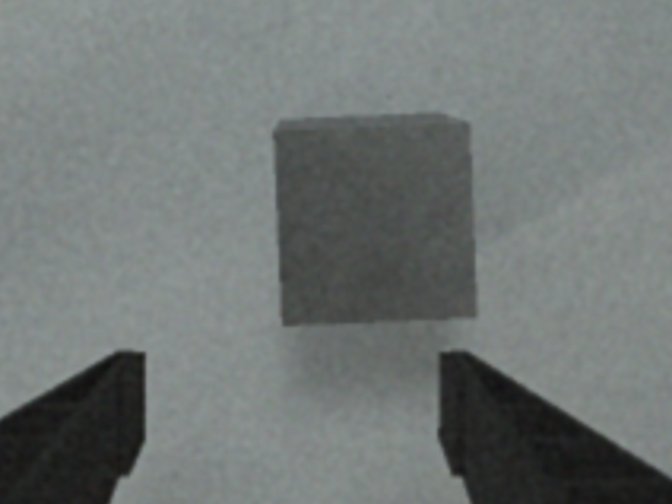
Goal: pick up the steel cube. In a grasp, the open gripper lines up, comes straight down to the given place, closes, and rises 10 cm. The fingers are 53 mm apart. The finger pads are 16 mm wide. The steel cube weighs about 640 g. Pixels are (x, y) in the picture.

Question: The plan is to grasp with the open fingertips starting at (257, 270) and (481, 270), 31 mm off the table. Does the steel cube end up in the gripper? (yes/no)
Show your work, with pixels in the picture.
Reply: Way in: clear.
The fingers overlap it by 12 mm from their tips.
Width at the pads: 43 mm
Once gripped, the pads press on it head-on.
Weight: about 640 g
Center of mass: (368, 208), 14 mm horizontally from the middle of where it's gripped
The pads can hold that.
Answer: yes
